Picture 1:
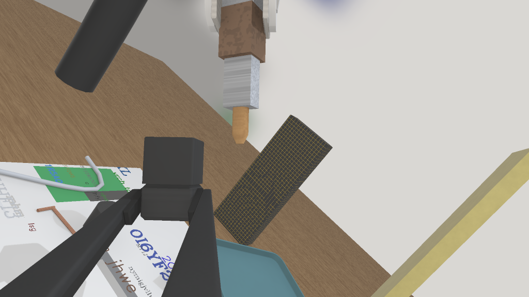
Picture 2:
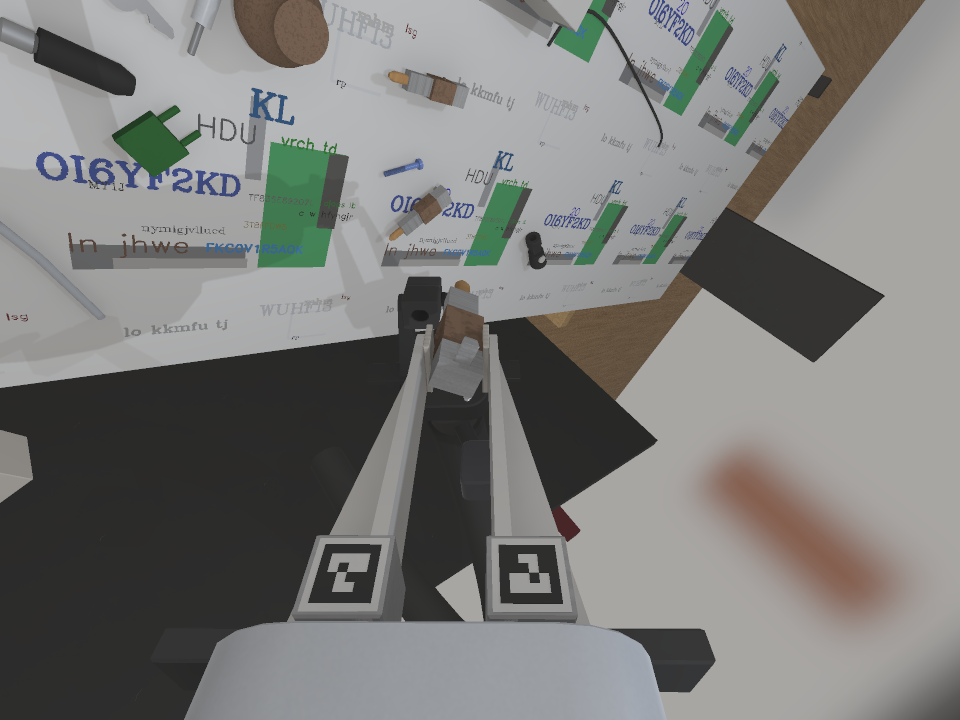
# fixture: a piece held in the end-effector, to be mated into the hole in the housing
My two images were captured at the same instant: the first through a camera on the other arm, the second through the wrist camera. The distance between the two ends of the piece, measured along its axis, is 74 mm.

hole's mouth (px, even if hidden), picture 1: [175, 139]
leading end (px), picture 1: [239, 143]
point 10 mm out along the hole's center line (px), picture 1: [177, 113]
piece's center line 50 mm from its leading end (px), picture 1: [243, 32]
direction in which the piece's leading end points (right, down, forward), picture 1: [-0.02, 1.00, -0.08]
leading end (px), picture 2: [462, 282]
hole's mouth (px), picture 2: [420, 316]
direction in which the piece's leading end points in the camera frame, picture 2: [0.00, -0.60, 0.80]
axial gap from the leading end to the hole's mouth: 0.5 mm
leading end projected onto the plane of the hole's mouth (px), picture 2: [462, 282]
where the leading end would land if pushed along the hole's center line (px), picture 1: [239, 144]
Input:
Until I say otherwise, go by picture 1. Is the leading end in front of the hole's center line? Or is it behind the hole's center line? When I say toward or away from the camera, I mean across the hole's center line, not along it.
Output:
behind
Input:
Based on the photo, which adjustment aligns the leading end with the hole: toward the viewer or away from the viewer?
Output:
toward
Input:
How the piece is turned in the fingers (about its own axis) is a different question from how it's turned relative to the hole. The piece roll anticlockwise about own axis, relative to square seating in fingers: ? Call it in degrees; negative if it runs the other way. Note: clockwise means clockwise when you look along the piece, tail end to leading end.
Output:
-22.1
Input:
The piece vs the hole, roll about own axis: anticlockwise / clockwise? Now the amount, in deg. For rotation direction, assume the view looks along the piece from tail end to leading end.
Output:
clockwise, 22.1°
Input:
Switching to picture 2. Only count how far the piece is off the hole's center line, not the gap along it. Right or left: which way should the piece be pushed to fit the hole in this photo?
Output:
It should be pushed to the left.
